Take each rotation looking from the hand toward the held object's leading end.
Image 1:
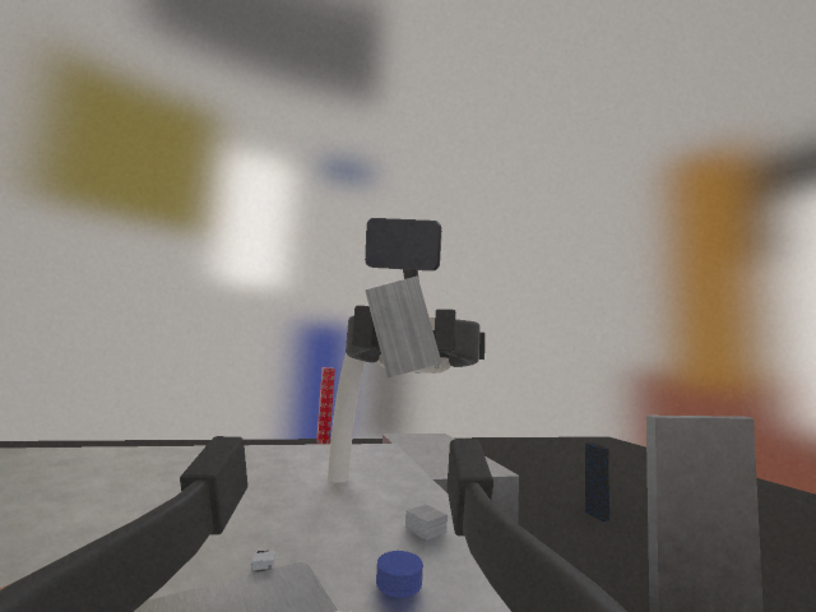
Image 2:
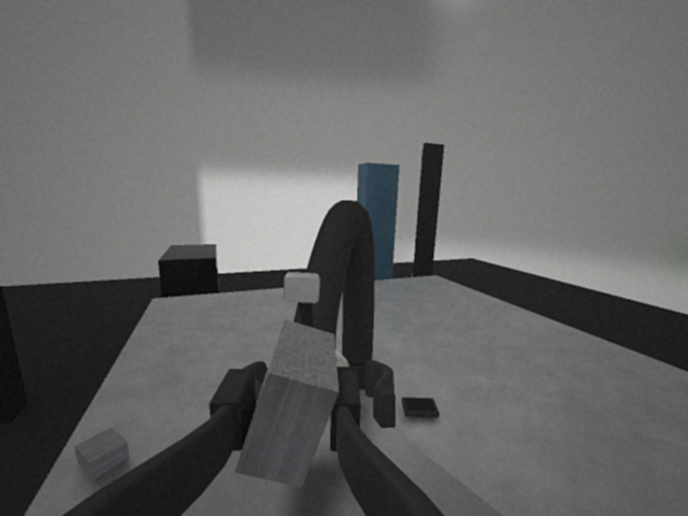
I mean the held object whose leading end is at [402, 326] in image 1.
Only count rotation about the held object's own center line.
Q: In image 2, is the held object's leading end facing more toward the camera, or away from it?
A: away

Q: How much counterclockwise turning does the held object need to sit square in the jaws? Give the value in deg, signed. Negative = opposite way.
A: 18

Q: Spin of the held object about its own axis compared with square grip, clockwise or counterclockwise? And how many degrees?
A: clockwise, 18 degrees
